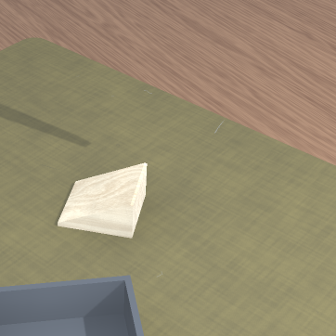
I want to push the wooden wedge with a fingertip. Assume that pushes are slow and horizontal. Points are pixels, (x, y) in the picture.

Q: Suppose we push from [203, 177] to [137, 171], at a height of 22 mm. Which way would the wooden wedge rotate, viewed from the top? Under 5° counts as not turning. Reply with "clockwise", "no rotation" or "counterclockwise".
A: counterclockwise

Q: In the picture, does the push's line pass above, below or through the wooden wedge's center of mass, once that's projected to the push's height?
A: Above it

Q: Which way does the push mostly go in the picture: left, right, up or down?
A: left
